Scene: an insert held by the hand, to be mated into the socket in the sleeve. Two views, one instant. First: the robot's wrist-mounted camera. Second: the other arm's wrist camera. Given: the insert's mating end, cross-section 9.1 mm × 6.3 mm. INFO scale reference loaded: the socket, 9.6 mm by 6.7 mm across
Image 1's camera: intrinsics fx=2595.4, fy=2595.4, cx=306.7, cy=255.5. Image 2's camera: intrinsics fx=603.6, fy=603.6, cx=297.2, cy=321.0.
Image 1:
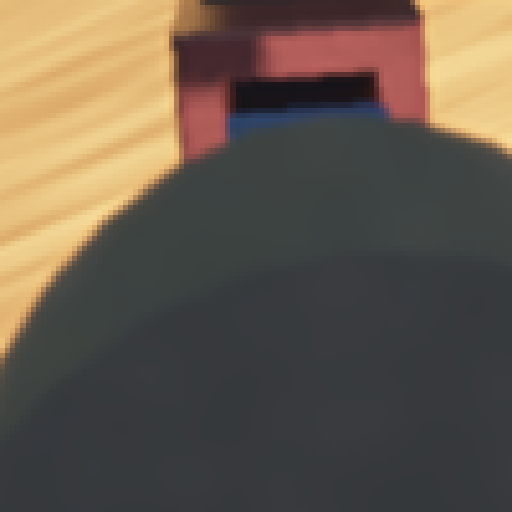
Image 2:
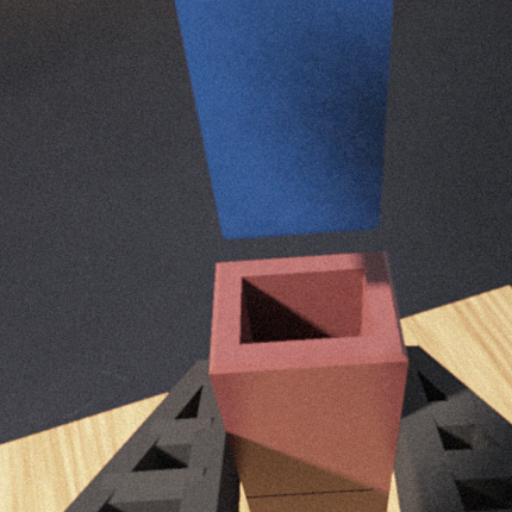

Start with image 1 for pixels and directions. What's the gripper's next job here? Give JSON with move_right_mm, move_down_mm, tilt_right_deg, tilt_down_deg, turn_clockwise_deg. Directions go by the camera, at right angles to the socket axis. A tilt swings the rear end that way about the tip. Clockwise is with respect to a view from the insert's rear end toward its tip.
{"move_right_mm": -0.1, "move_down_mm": 0.1, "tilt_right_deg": 0, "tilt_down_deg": 0, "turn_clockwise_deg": 0}
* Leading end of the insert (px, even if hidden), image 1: [315, 222]
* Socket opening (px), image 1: [308, 184]
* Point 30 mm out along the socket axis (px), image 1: [326, 343]
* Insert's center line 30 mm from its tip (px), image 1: [338, 417]
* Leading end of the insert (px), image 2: [298, 202]
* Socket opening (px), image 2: [304, 304]
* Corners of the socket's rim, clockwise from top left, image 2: [241, 276], [363, 268], [374, 335], [239, 344]
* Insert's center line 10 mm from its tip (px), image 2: [287, 41]
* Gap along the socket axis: 10 mm
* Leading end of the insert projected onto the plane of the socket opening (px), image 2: [306, 305]
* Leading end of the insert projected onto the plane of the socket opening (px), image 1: [310, 181]
